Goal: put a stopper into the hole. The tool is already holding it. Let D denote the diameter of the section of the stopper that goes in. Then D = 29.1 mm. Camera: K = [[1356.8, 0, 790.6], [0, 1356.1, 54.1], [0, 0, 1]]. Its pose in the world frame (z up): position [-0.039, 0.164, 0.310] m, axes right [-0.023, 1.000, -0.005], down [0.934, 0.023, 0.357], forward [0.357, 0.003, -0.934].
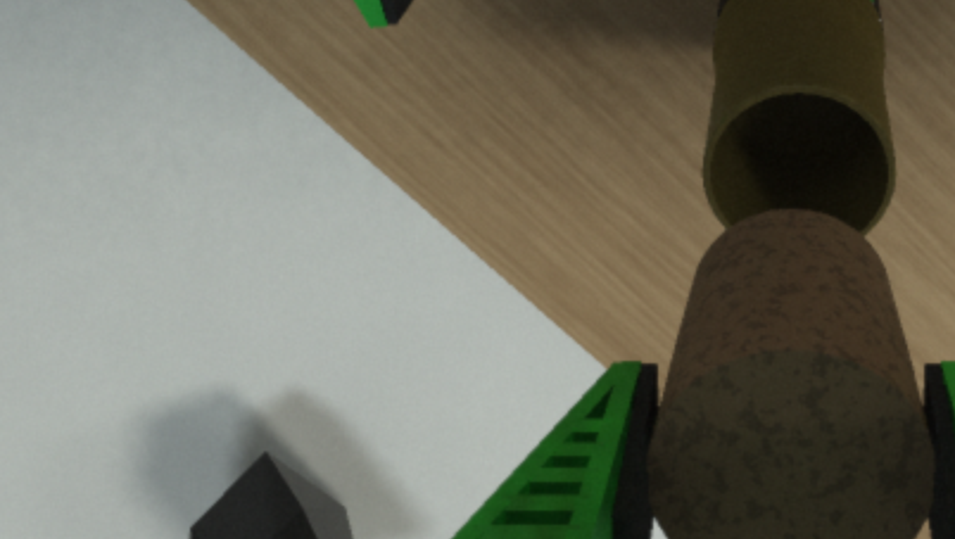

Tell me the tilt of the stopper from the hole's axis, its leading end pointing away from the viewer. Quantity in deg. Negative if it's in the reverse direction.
3
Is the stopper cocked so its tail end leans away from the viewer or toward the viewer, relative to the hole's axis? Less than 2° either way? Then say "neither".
toward
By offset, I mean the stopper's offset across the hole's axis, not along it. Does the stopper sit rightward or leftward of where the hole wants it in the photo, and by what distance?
Leftward, 1.1 mm
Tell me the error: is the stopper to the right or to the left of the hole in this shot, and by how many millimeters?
To the left, 1.1 millimeters
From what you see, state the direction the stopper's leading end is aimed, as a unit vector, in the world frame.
[0.05, 0.00, -1.00]
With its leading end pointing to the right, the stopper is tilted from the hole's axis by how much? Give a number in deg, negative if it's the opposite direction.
0
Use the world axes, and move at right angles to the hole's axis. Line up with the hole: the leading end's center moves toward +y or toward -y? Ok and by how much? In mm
1.2 mm +y
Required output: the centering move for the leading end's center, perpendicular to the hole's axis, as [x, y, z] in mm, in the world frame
[3.8, 1.2, 0.0]
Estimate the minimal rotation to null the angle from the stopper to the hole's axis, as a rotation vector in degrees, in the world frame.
[0, 3, 0]
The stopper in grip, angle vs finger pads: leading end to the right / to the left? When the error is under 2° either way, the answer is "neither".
neither
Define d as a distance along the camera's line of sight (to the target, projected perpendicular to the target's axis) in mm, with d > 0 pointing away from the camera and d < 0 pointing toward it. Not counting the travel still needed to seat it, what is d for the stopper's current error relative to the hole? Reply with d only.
-3.8
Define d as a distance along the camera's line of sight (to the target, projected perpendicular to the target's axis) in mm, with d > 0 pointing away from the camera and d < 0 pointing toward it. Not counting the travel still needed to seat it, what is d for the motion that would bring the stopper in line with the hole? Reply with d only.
3.8
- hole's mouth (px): (799, 175)
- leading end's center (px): (791, 300)
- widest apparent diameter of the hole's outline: 178 px
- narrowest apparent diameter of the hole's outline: 160 px
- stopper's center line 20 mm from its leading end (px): (791, 380)
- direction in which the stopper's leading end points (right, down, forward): [0.00, -0.31, 0.95]
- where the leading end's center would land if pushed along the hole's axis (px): (792, 154)
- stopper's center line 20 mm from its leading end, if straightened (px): (790, 388)
